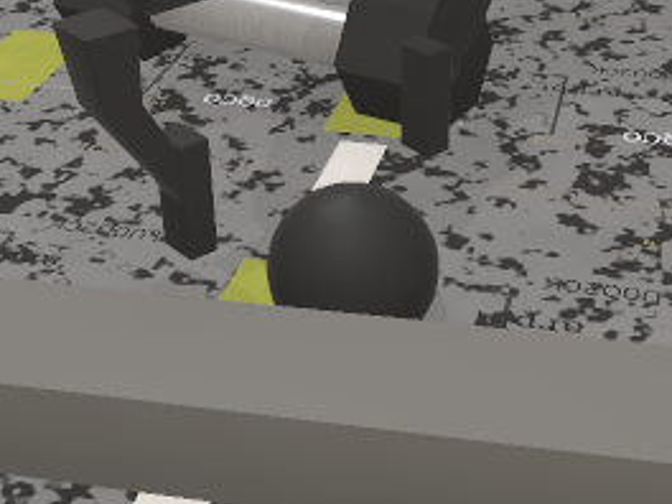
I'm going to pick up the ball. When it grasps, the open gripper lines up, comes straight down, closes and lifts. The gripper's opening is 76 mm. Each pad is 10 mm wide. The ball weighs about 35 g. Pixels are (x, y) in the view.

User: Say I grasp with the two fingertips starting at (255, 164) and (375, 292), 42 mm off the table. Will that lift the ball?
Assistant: No
